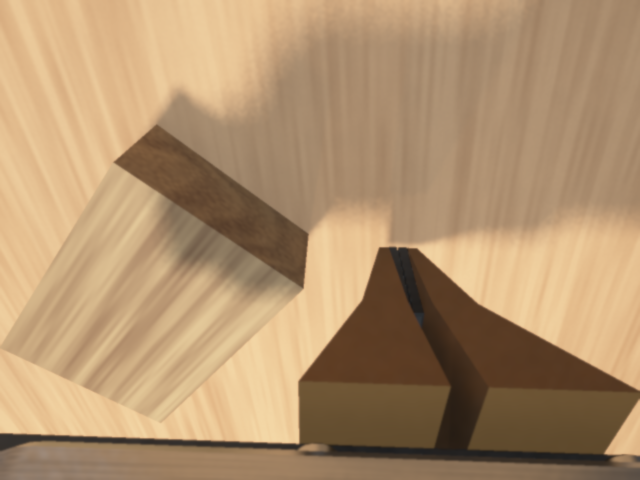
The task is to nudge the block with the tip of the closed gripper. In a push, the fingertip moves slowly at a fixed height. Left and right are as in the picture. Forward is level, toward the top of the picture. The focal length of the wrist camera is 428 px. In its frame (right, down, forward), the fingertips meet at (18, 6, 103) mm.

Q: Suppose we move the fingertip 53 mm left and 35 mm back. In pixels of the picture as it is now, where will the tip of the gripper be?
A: (197, 360)

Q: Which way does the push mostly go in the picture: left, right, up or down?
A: left

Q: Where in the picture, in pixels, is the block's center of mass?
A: (158, 289)

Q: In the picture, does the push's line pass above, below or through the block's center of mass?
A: Below it

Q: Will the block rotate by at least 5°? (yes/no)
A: yes
